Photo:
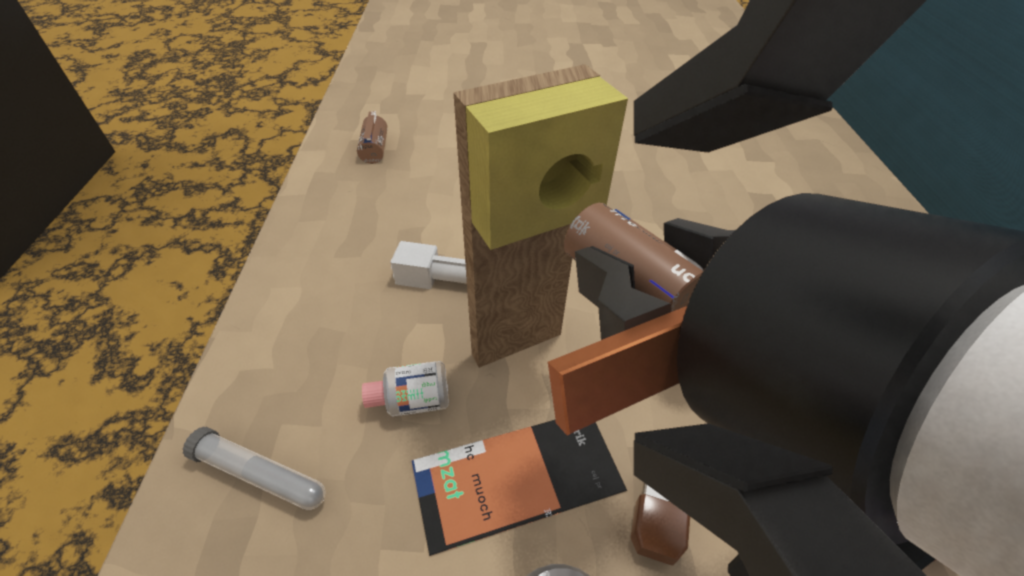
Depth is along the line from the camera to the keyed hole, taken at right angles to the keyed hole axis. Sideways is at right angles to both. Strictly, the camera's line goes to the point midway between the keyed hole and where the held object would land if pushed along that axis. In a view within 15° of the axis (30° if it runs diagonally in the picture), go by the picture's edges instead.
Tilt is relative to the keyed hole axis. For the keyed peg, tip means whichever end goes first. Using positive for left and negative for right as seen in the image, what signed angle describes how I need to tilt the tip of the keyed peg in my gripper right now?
-10°

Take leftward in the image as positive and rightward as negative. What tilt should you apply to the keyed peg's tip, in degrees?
-10°

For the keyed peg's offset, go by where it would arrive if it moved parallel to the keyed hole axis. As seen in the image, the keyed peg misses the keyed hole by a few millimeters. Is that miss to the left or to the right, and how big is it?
To the left, 6.7 mm

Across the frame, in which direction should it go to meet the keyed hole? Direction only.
right
